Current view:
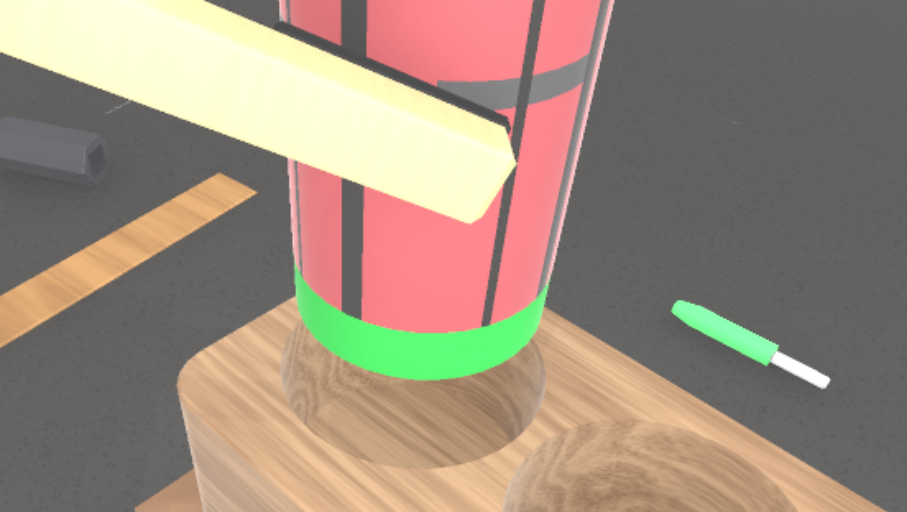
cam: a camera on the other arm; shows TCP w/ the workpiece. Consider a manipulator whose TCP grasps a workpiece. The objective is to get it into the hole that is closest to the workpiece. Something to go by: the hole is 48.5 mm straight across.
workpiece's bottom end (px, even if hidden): [418, 301]
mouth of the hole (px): [413, 364]
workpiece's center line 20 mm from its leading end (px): [427, 200]
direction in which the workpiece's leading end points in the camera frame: [-0.04, 0.69, 0.73]
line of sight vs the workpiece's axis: 50 degrees
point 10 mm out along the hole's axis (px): [416, 323]
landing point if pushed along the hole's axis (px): [413, 364]
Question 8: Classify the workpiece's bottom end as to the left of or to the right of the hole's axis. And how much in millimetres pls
0.0 mm
